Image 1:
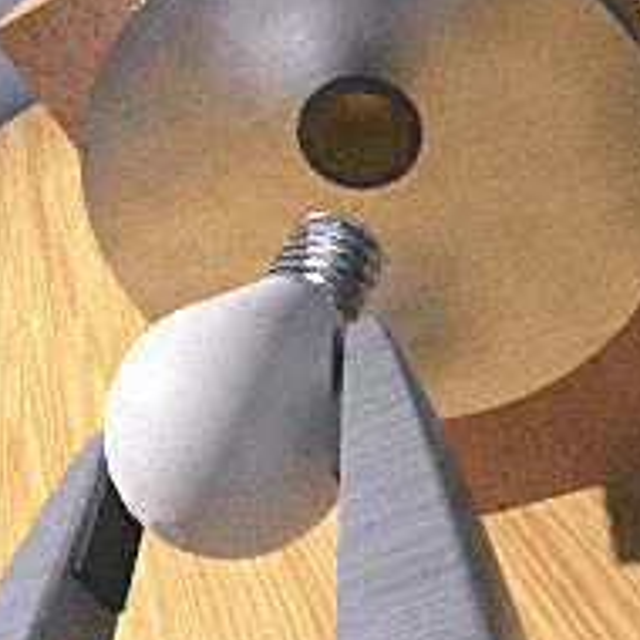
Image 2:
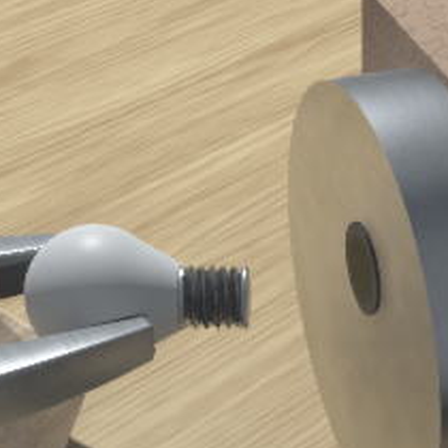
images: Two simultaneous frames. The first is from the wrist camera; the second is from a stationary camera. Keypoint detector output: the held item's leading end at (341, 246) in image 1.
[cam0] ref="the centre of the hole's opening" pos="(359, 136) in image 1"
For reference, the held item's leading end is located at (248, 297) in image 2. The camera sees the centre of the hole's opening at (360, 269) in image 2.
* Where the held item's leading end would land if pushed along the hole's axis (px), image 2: (356, 277)
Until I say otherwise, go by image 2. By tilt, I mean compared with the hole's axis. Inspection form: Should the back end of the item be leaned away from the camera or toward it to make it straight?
The back end should be leaned 16.9° toward the camera.
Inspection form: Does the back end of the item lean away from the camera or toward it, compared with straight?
The back end leans 16.9° away from the camera.
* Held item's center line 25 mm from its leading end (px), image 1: (276, 355)
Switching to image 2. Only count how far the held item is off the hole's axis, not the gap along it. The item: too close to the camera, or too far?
Too far
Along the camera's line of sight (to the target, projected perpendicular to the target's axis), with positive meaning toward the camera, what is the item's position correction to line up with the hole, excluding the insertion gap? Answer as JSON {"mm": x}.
{"mm": 5.1}
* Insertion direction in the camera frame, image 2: [0.93, -0.21, 0.30]
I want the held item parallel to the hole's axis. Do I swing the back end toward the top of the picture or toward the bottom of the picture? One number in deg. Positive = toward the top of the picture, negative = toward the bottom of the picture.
-11.0
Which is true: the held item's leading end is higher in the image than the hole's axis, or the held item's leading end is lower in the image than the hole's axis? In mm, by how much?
2.0 mm lower
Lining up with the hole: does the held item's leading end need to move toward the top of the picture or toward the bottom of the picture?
Up
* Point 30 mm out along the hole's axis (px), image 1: (344, 223)
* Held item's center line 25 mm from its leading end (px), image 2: (149, 296)
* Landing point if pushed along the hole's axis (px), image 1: (355, 160)
